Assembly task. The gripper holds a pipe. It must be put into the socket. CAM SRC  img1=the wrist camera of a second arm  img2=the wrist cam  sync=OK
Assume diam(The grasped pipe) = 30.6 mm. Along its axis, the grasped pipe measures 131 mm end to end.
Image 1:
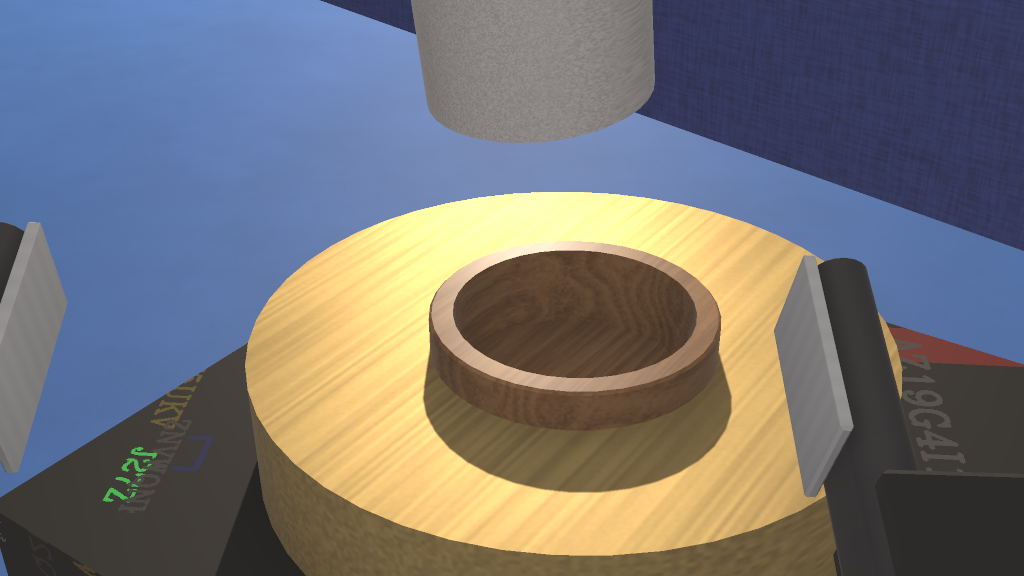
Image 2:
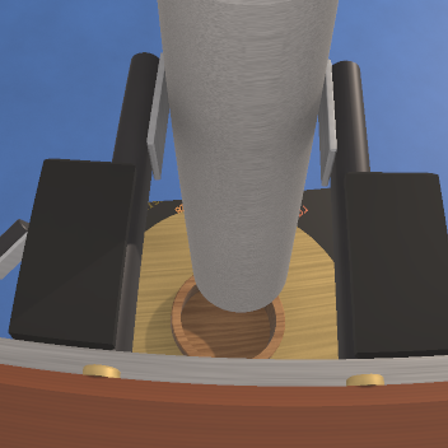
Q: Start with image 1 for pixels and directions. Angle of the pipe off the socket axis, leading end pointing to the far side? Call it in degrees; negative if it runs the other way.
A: +5
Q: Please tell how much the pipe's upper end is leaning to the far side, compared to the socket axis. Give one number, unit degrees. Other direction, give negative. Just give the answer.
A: -5
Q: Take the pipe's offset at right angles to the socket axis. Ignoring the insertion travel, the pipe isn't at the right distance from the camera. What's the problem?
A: It's too far from the camera.
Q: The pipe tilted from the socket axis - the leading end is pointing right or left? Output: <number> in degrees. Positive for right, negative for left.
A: +5
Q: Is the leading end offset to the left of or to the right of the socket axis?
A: Left
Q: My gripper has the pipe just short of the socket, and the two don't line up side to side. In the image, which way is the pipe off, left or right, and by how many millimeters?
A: Left, 5 mm
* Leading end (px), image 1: [540, 87]
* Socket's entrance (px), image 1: [574, 308]
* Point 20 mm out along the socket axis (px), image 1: [577, 182]
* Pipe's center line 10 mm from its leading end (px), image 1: [533, 17]
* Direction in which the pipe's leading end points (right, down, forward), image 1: [0.10, 0.81, 0.57]
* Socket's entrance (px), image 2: [228, 317]
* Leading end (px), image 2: [240, 268]
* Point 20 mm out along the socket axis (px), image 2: [235, 300]
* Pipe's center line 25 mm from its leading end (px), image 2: [241, 235]
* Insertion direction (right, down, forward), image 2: [-0.20, 0.62, 0.76]
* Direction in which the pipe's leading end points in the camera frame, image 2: [-0.07, 0.64, 0.77]
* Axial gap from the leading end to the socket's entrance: 3.2 cm
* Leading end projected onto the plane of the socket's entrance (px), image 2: [229, 299]
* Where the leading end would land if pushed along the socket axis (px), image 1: [538, 290]
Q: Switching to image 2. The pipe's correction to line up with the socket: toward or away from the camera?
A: Toward
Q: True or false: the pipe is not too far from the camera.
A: False
